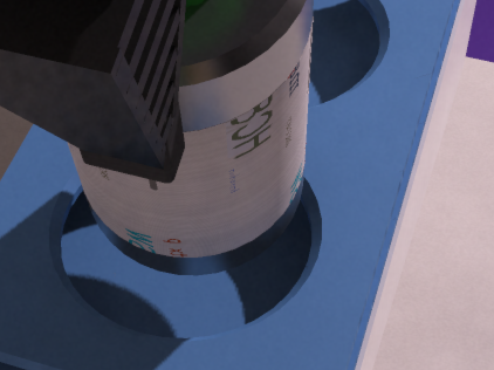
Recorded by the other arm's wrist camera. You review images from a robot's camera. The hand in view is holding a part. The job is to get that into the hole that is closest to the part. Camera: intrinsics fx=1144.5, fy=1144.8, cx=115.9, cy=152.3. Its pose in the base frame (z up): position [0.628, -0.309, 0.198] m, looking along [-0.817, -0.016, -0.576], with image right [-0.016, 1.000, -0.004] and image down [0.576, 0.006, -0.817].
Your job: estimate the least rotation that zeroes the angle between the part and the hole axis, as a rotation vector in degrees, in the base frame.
[-2, -15, -1]
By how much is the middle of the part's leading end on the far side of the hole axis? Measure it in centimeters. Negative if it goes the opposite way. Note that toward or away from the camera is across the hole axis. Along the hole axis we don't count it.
0.58
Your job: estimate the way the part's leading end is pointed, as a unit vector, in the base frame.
[-0.46, 0.11, -0.88]
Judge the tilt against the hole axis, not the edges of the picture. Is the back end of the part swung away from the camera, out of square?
No
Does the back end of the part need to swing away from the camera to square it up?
Yes
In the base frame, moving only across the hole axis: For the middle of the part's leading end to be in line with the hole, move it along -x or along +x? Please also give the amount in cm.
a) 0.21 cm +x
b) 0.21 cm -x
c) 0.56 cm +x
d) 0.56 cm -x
c
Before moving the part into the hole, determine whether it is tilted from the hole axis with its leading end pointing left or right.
right
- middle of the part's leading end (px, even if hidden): [193, 177]
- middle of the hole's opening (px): [184, 224]
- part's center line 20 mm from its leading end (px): [187, 131]
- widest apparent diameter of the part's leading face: 197 px
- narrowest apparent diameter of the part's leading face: 176 px
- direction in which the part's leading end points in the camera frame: [0.12, 0.45, 0.88]
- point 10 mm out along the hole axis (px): [181, 193]
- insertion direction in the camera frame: [0.09, 0.66, 0.74]
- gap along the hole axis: 0.80 cm
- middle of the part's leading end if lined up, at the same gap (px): [182, 200]
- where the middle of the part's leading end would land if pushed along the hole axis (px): [195, 202]
